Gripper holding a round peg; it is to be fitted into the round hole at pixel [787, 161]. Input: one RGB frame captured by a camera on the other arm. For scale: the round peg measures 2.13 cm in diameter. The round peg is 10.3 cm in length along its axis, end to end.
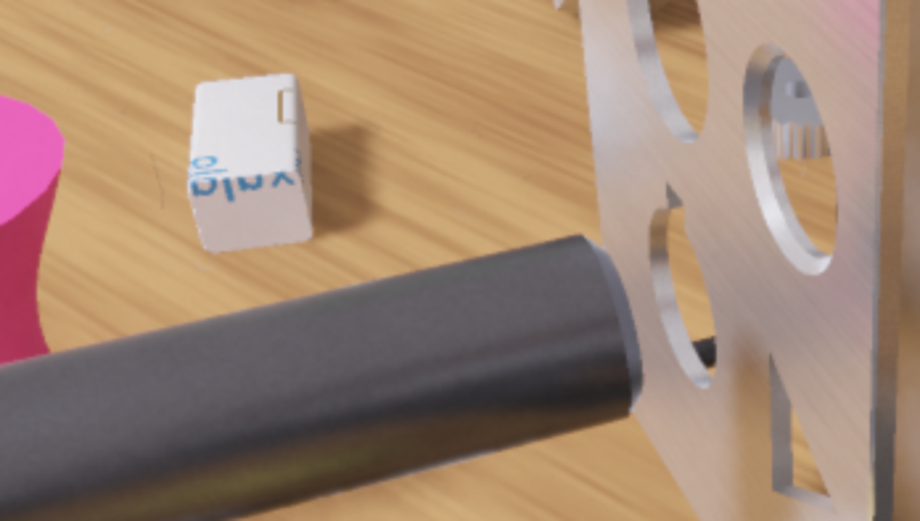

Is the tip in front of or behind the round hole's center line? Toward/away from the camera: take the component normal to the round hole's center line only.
behind

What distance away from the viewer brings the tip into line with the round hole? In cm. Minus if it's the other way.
-1.77

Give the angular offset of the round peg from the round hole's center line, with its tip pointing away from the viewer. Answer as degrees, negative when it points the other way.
-3

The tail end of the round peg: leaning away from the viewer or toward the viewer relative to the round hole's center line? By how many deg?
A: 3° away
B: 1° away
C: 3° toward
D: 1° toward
A
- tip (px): (619, 322)
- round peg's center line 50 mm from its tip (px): (154, 436)
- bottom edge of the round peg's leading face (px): (637, 397)
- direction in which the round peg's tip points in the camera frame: [0.92, -0.25, 0.29]
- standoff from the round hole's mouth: 1.74 cm
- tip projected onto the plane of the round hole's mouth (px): (762, 286)
